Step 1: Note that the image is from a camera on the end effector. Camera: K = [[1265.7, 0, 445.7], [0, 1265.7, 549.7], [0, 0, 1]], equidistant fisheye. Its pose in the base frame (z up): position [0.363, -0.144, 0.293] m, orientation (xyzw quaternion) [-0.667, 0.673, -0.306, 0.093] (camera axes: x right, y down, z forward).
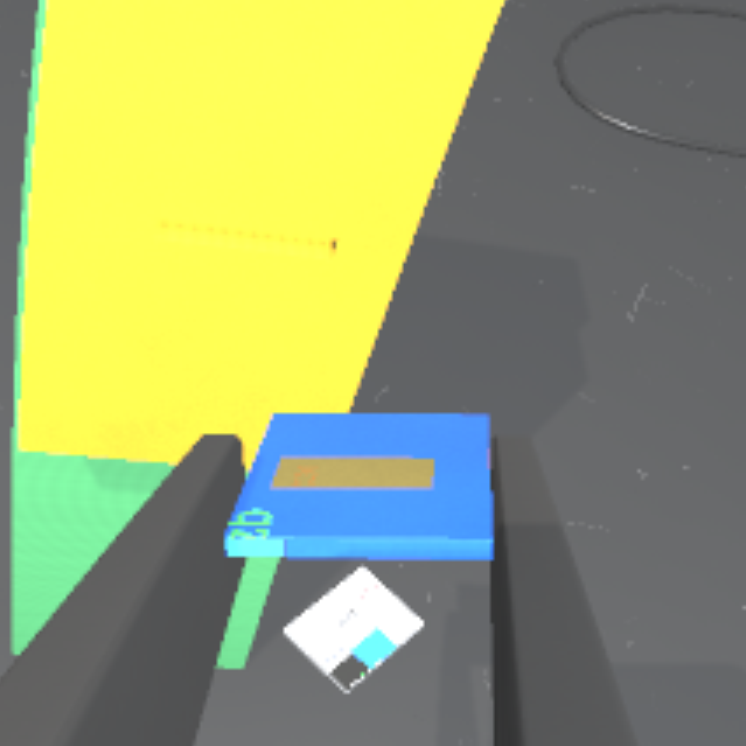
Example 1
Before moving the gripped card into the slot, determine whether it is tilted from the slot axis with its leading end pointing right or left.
Right
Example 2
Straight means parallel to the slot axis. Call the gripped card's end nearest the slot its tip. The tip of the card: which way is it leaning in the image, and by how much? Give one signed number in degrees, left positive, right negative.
-7.4°
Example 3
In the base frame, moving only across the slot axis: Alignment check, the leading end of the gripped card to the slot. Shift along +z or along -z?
-z
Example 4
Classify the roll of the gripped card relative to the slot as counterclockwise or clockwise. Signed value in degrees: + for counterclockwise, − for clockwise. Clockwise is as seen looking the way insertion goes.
+15.0
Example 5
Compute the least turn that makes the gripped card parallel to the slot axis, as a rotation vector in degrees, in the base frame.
[0, -28, 14]
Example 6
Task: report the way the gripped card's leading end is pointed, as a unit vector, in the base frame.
[0.85, -0.24, -0.47]
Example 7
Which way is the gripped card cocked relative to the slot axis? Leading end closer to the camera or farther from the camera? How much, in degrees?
30.9 degrees farther
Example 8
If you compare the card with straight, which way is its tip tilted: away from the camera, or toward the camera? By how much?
Away from the camera, 30.9 degrees
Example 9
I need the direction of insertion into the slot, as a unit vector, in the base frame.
[1.00, 0.00, 0.00]
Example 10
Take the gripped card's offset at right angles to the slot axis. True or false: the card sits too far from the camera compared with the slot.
False
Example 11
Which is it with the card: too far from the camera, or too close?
Too close to the camera, 14 mm.
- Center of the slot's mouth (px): (245, 239)
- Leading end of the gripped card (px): (380, 421)
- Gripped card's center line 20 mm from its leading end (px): (367, 494)
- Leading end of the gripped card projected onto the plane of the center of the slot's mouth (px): (360, 161)
